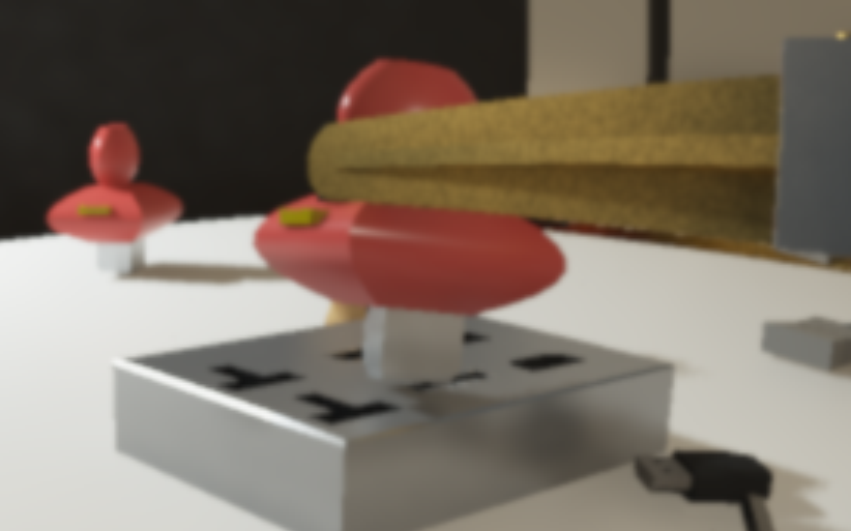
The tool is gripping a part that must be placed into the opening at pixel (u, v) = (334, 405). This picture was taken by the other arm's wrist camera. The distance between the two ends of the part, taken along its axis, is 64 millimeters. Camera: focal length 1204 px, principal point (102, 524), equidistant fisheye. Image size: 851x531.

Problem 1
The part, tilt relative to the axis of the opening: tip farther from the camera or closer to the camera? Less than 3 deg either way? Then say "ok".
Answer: closer
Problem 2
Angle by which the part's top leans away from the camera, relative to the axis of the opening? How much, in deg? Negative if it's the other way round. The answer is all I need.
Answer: 11
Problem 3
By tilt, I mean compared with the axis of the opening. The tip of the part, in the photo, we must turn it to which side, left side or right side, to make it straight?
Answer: right
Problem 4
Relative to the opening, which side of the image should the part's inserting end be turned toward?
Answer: Right
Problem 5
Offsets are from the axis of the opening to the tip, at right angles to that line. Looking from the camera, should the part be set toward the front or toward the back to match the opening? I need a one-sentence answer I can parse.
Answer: It should be set toward the front.
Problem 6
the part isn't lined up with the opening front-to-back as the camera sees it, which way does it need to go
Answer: forward, toward the camera
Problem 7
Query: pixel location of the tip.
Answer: (396, 377)
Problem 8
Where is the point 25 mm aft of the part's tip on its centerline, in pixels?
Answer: (405, 256)
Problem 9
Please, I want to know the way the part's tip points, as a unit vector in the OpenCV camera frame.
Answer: [-0.06, 0.98, 0.20]
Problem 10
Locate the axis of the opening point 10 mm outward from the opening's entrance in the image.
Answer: (336, 356)
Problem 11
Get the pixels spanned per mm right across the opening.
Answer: 5.0
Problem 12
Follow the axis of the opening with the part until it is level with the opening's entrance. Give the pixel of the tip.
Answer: (395, 392)
